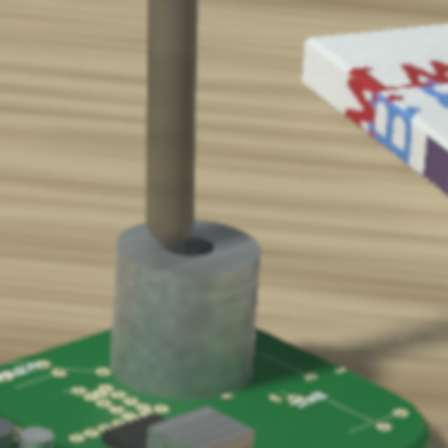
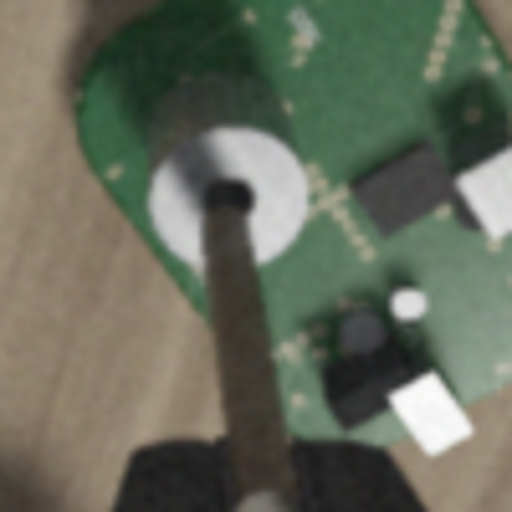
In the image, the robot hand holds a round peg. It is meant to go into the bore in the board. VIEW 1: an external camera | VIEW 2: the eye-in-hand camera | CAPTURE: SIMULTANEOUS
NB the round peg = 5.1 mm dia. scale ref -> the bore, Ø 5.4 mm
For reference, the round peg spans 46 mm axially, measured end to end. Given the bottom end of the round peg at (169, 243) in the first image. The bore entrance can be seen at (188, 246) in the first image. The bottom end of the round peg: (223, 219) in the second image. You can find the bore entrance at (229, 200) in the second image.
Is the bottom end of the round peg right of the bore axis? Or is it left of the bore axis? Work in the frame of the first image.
left
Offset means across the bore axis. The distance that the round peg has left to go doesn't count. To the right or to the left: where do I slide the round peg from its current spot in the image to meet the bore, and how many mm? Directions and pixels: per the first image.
To the right, 2 mm
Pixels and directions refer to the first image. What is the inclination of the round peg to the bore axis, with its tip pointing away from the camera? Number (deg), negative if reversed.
0.8
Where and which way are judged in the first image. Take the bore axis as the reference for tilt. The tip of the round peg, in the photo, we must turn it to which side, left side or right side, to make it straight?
left
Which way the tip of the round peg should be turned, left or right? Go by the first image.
It should be turned to the left.
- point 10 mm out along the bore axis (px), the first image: (194, 155)
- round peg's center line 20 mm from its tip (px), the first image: (172, 60)
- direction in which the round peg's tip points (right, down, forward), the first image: [-0.01, 0.88, 0.47]
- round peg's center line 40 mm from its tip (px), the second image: (262, 471)
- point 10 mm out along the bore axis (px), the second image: (237, 249)
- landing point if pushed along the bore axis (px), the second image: (223, 218)
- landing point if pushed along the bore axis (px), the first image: (169, 244)
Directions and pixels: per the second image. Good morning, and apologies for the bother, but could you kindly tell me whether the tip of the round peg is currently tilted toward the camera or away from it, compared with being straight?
Toward
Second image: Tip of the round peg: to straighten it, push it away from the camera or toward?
Away
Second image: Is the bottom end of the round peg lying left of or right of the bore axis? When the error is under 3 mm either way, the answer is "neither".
neither
